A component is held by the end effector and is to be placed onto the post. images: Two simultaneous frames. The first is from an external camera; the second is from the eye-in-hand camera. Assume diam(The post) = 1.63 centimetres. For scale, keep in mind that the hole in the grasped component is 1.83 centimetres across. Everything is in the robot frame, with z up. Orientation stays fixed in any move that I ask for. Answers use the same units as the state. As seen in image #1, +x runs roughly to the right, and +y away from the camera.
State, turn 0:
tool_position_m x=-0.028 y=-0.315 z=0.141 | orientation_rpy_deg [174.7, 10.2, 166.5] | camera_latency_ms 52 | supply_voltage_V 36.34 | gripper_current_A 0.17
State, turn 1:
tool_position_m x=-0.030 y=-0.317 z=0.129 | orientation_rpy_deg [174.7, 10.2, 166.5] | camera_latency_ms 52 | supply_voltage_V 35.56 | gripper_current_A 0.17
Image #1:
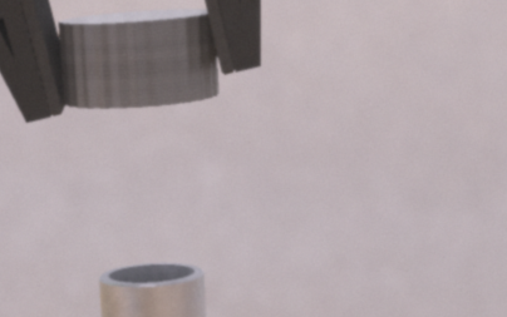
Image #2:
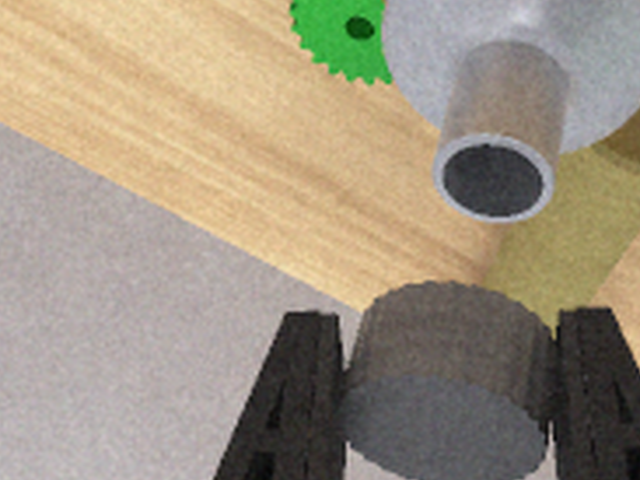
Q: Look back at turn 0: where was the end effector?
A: x=-0.028 y=-0.315 z=0.141
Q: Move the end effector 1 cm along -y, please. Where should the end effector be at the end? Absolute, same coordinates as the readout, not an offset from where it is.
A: x=-0.030 y=-0.327 z=0.129
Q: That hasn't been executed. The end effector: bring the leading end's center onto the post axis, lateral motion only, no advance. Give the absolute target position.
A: x=-0.030 y=-0.316 z=0.129
